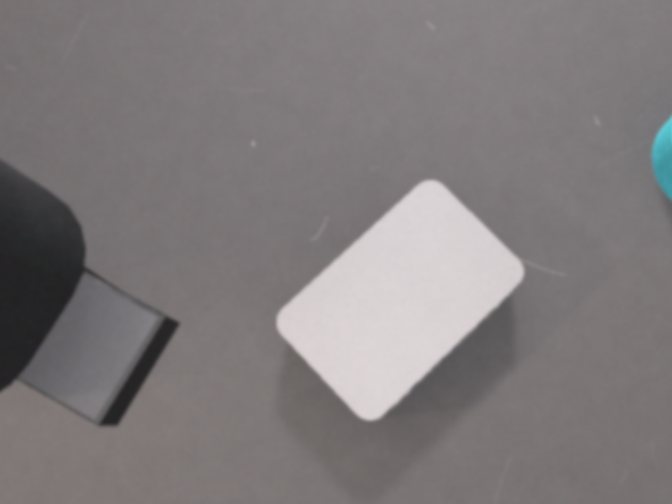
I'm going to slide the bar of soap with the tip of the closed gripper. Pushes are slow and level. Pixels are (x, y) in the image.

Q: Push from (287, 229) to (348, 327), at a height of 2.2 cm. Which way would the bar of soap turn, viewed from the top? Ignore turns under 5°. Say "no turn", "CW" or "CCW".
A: CCW
